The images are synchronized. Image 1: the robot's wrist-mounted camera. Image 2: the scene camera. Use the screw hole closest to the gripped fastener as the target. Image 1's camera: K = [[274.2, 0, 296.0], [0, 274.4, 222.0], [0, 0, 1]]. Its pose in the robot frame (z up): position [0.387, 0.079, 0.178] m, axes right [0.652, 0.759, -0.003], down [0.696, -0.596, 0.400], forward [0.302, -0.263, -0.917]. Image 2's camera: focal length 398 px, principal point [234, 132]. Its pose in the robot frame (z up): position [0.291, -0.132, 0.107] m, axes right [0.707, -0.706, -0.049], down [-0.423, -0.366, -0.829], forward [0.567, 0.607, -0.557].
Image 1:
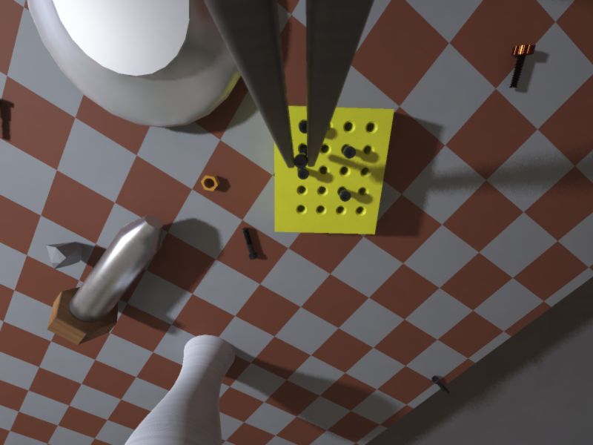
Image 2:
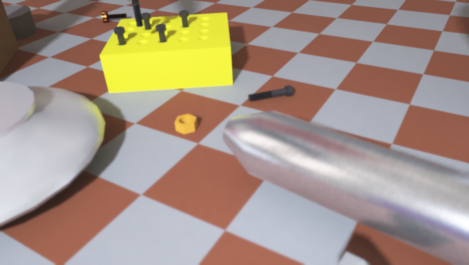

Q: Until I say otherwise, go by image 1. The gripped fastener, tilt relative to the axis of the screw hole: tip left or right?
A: Right

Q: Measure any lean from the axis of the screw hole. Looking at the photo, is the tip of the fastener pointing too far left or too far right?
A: It's pointing too far right.

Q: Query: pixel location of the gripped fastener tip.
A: [303, 152]

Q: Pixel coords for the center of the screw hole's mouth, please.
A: [303, 148]

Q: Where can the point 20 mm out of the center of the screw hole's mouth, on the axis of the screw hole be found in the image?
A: [304, 155]

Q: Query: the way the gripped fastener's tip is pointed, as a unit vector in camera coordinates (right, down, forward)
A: [0.08, -0.41, 0.91]

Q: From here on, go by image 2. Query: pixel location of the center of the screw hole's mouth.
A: [142, 42]

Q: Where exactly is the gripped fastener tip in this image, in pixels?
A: [139, 25]

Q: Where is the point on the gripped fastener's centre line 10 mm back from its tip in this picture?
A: [136, 8]

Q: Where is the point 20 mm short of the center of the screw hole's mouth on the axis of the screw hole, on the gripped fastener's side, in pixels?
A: [136, 8]

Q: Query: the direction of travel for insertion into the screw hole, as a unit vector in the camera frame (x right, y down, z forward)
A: [0.05, 0.83, 0.56]

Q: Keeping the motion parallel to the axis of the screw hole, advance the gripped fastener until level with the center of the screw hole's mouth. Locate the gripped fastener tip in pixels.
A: [143, 42]

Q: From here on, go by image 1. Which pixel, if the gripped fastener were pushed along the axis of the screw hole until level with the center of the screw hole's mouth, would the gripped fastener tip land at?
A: [303, 149]

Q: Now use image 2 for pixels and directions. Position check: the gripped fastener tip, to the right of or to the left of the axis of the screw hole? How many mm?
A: 0.2 mm right

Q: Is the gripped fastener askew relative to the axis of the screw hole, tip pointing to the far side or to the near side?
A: Far side

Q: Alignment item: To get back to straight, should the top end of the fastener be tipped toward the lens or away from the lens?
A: The top end should be tipped 5° away from the lens.
